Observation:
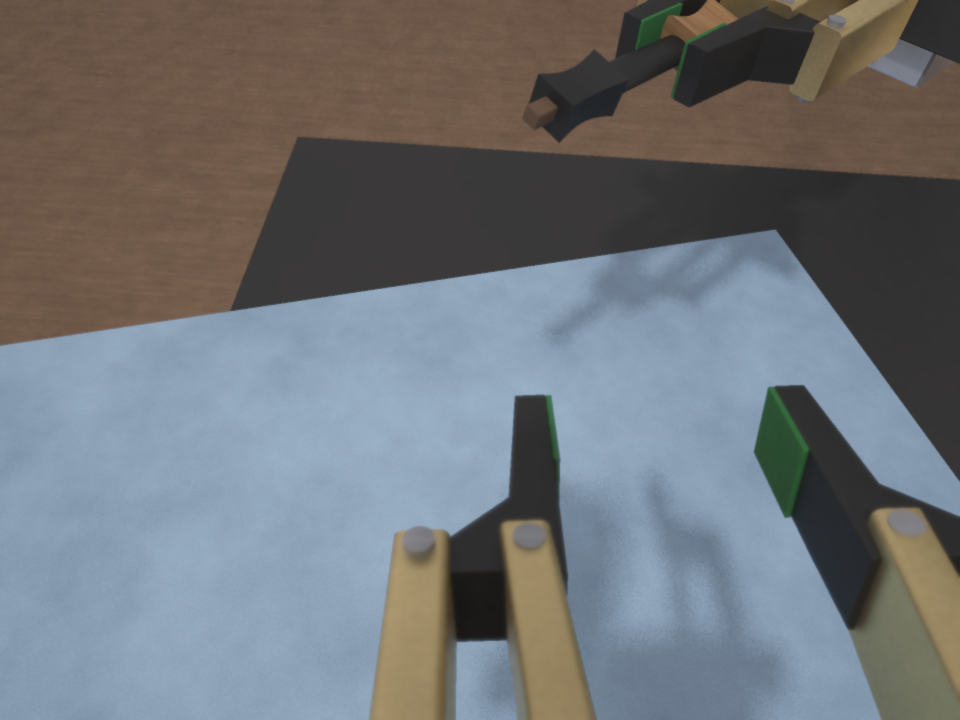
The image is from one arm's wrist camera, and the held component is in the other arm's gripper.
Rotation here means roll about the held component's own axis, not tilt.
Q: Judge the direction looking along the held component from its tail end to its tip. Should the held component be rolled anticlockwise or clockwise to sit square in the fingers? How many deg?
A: clockwise, 13°
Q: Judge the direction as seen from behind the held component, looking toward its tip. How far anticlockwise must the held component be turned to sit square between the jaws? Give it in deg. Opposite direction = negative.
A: -13
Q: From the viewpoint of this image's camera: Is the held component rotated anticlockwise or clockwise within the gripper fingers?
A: clockwise
